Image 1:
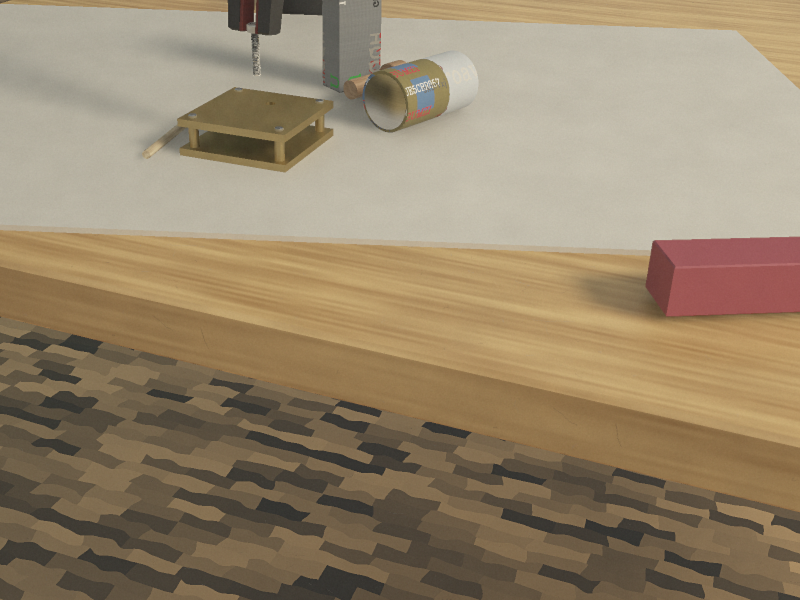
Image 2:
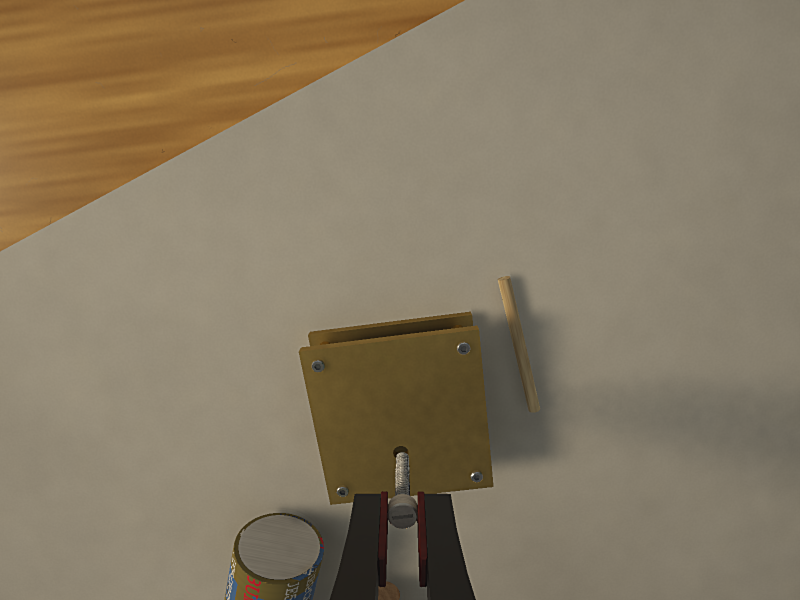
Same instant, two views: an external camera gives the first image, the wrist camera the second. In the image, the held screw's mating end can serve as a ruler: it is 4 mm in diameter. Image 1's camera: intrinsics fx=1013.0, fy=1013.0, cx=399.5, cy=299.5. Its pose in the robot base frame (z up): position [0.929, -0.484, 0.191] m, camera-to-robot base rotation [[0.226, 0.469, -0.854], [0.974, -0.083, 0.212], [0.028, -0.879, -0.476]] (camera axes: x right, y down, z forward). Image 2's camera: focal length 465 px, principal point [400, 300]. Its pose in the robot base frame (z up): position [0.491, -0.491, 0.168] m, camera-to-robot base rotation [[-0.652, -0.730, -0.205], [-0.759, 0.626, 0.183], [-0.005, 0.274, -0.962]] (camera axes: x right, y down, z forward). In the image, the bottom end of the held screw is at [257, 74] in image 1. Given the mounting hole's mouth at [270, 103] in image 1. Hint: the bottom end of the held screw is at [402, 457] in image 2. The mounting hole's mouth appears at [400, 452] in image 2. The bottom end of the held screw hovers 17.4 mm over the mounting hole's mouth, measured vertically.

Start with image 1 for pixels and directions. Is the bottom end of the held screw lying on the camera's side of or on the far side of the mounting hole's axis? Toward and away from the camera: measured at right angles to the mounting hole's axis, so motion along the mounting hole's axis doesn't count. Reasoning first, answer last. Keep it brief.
Image 1: leading end at [257, 74], mounting hole at [270, 103]
Image 2: leading end at [402, 457], mounting hole at [400, 452]
Let g be the gap along the axis, d the offset away from image 1's camera, and s the offset to the right in image 1
s ≈ -6.2 mm
In image 1 it looks 14.2 mm out along the axis: 0.95 g + 0.3 d = 14.2
In image 2 it looks 0.5 mm across the axis (right is positive): 0.58 d - 0.82 s = 0.5
Solving: g = 17.4 mm, d = -7.9 mm
So: camera's side

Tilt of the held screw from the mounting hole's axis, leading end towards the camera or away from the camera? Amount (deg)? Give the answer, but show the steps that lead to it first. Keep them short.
Leading end at [257, 74]
20 mm back along its center line: [254, 34]
If it were straight, that would be at [255, 34]
The difference has a component of 0.2 px towards the camera
At about 0.5 px/mm, that's 0.2 / 0.5 = 0.4 mm
Its back end leans asin(0.4 / 20) = 1° that way, so its leading end points away from the camera
So: 1° away

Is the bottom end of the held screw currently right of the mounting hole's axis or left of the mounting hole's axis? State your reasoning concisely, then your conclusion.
Leading end at [257, 74], mounting hole at [270, 103]
Gap along the axis ≈ 17.4 mm
Pushed straight in, it lands at [258, 108]
Its miss has a component of 12.3 px left
Scale that way ≈ 1.97 px/mm
Offset = 12.3 / 1.97 = 6.2 mm
So: left
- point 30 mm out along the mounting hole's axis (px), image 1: [268, 45]
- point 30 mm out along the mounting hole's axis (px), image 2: [400, 516]
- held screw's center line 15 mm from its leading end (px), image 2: [402, 490]
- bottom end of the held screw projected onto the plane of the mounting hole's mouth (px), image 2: [402, 426]
